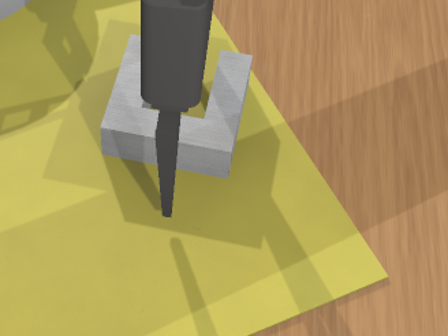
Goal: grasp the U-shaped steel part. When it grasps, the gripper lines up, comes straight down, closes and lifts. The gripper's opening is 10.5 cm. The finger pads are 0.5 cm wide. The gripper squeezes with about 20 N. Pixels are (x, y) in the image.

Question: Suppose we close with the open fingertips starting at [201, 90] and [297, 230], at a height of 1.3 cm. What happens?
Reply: It swings in the fingers, since they grip too far from its center of mass.
